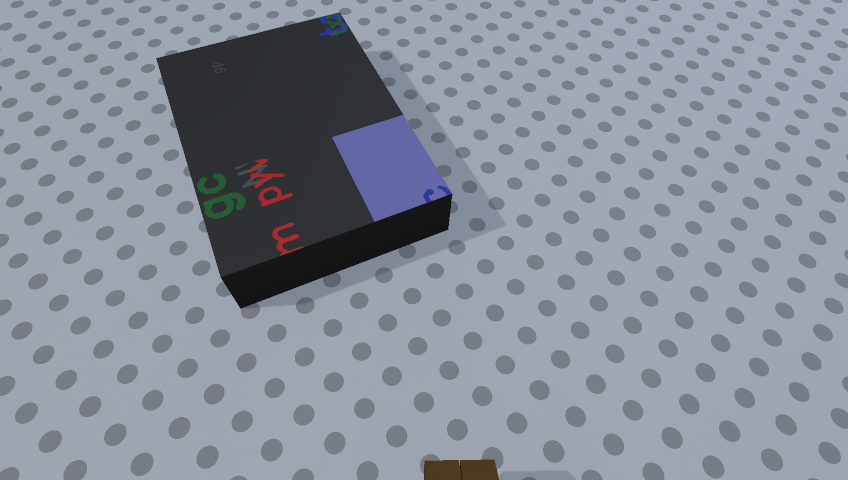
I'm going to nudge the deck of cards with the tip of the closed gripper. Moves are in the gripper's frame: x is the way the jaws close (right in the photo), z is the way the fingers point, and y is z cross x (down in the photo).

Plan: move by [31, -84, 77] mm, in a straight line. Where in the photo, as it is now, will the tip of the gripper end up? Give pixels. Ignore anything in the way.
[544, 62]

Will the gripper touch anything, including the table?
No

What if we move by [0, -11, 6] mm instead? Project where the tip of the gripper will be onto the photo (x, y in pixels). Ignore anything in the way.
[456, 416]

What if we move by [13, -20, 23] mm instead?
[507, 337]
